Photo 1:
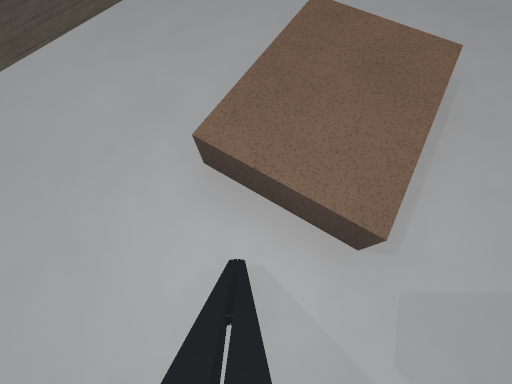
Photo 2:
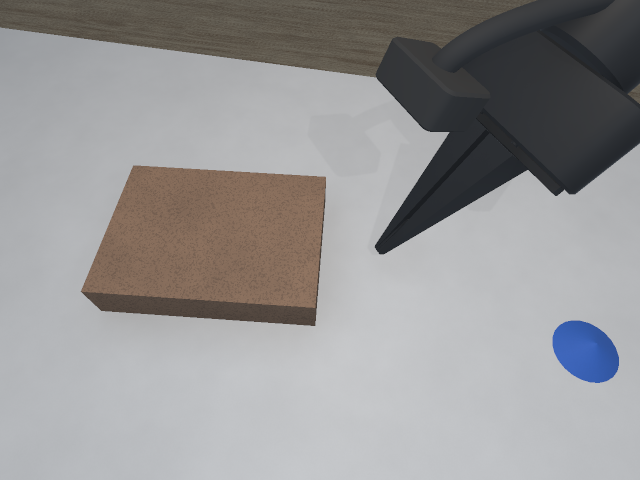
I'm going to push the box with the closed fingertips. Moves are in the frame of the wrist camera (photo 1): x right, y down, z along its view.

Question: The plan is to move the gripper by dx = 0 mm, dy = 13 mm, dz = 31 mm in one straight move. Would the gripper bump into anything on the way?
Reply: Yes

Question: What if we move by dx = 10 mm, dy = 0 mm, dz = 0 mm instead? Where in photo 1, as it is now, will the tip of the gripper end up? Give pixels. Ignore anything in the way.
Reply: [256, 262]

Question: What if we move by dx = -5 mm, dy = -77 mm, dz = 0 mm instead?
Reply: [228, 121]

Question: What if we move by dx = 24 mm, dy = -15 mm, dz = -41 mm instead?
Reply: [292, 256]
